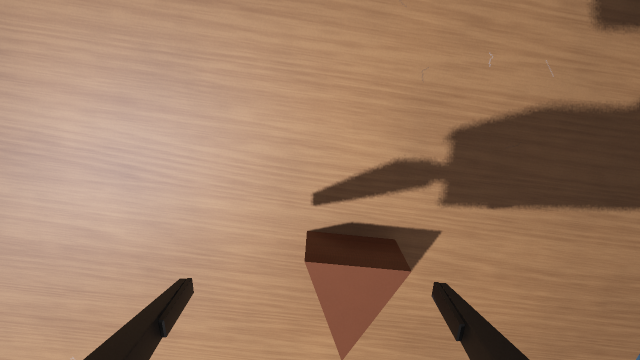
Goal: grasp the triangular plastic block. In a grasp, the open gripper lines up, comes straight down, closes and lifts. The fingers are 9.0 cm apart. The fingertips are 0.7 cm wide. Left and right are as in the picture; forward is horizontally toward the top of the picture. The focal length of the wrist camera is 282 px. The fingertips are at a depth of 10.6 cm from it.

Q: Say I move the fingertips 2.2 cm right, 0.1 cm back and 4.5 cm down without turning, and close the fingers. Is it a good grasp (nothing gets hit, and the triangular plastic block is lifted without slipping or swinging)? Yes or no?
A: No

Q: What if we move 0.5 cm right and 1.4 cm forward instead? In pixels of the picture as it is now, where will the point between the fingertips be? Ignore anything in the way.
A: [326, 253]

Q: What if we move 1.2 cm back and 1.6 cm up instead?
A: [313, 347]
